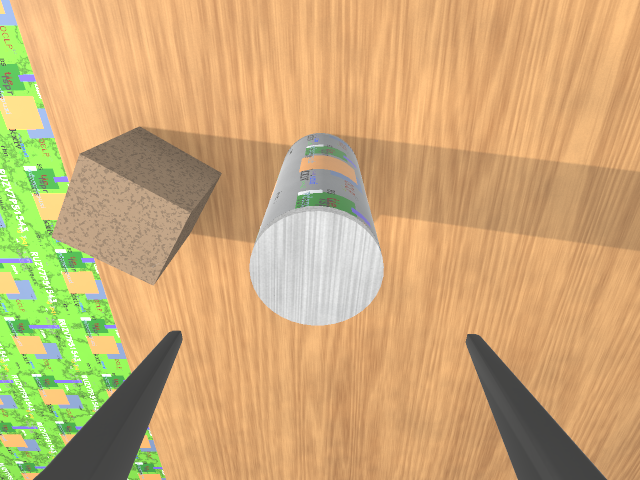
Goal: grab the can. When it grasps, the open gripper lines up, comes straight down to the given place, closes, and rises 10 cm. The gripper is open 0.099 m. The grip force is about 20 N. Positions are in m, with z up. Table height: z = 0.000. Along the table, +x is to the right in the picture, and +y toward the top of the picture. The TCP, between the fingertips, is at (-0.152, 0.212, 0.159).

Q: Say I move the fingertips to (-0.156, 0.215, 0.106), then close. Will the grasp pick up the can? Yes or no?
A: Yes

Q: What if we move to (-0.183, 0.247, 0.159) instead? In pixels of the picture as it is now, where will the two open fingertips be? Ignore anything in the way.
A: (65, 248) and (385, 251)

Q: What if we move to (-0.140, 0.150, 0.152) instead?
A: (238, 434) and (464, 438)
